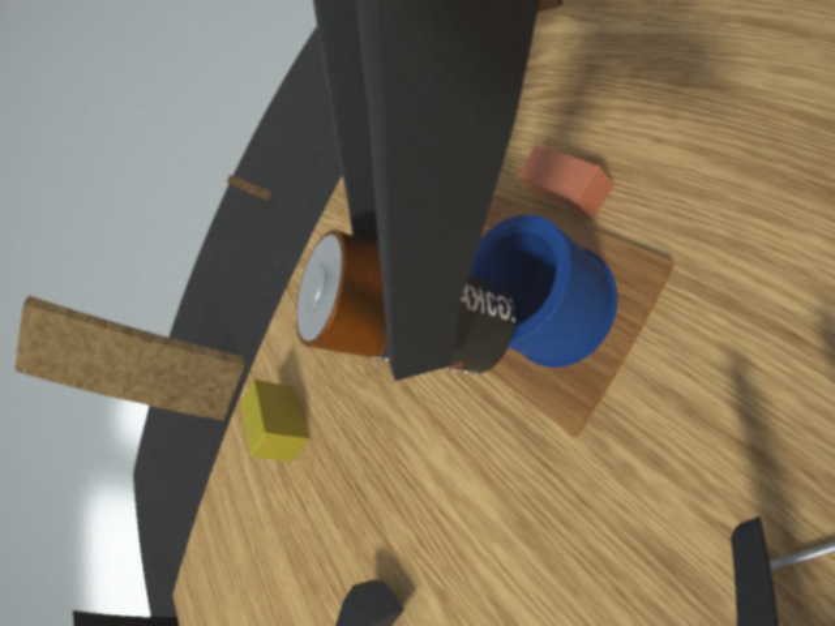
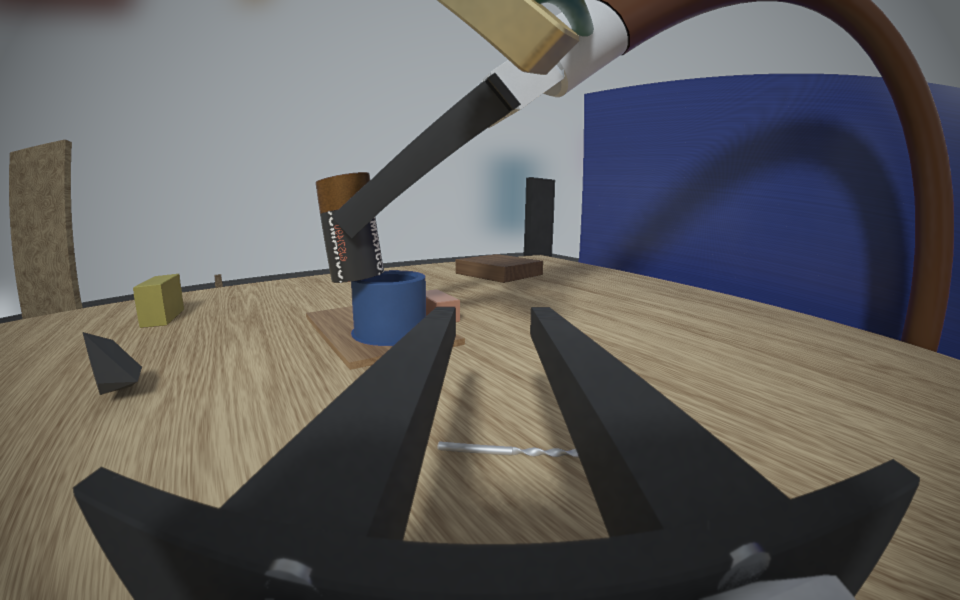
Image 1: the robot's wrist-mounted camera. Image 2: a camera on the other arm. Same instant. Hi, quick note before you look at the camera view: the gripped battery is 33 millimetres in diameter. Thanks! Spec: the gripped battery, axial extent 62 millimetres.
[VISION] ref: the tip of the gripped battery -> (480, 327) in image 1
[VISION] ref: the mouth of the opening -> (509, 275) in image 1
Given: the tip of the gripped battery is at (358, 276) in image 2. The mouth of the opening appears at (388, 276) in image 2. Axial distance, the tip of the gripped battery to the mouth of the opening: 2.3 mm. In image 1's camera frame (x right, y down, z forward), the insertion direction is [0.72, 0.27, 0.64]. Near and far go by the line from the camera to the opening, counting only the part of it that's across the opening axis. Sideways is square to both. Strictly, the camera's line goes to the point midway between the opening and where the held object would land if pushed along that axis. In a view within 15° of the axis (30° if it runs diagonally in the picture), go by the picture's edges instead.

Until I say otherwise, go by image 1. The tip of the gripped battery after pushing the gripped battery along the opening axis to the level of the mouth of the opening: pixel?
(484, 329)
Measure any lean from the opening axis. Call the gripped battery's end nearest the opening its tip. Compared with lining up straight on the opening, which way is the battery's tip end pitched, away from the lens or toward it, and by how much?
Toward the lens, 5°
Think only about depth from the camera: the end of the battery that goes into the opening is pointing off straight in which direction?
Toward the camera
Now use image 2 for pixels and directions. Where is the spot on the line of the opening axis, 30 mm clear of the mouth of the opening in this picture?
(387, 229)
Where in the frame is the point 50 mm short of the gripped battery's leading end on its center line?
(344, 195)
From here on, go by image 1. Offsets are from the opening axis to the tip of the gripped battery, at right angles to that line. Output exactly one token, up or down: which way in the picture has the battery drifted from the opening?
down
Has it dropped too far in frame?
Yes
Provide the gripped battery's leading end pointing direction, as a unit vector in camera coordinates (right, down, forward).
[0.81, 0.19, 0.56]
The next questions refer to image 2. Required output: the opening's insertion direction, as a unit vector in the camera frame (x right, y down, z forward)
[-0.02, 0.97, 0.26]
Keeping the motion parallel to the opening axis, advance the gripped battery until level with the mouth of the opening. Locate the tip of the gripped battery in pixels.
(358, 280)
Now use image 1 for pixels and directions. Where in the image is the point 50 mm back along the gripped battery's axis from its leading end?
(352, 295)
